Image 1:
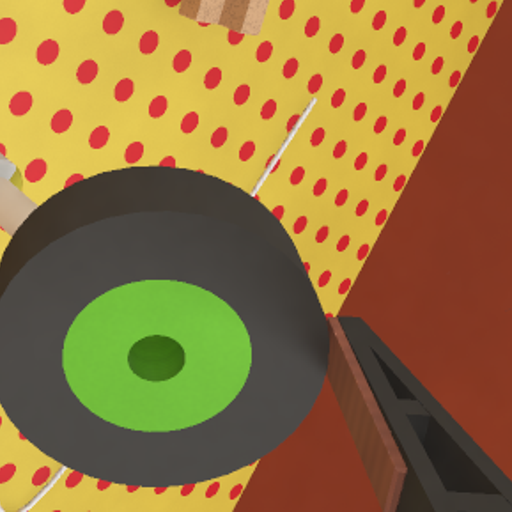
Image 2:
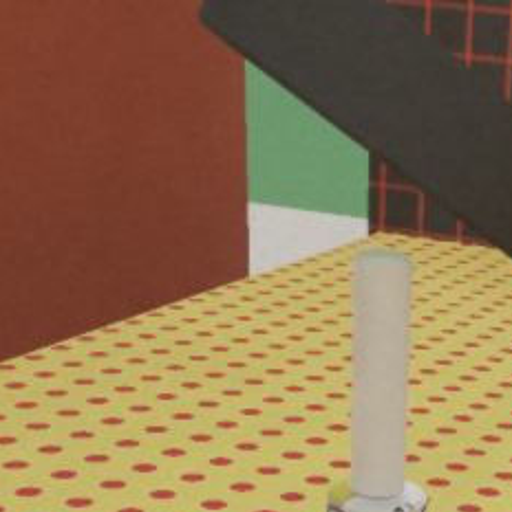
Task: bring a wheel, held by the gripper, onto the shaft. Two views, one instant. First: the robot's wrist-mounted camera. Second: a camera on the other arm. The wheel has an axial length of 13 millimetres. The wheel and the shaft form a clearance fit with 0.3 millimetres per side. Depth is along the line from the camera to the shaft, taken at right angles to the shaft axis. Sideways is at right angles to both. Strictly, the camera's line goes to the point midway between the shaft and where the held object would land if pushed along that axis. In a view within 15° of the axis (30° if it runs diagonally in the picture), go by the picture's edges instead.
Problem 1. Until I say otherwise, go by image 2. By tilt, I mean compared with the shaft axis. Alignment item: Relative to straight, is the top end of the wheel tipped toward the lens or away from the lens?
The top end is tipped 7° away from the lens.
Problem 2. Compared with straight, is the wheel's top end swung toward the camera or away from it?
The top end is swung away from the camera.
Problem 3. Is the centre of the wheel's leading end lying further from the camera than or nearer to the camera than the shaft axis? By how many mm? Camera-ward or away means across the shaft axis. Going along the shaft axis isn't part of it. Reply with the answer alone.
3 mm nearer
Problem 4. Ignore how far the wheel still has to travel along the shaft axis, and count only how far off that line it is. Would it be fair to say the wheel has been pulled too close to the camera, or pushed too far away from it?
pulled
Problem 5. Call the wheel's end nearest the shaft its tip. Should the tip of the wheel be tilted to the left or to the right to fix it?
The tip should be tilted to the right.
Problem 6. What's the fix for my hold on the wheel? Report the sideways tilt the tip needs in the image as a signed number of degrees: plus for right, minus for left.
32°
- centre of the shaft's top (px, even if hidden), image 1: [87, 278]
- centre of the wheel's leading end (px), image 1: [147, 299]
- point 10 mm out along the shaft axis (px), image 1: [122, 310]
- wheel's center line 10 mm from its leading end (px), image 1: [154, 342]
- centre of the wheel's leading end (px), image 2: [368, 150]
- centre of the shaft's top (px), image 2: [383, 253]
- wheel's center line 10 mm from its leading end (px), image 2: [414, 80]
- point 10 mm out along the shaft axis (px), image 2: [385, 173]
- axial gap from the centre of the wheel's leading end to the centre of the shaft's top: 13 mm
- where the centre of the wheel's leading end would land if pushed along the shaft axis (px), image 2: [366, 257]
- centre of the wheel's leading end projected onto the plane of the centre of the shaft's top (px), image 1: [100, 258]
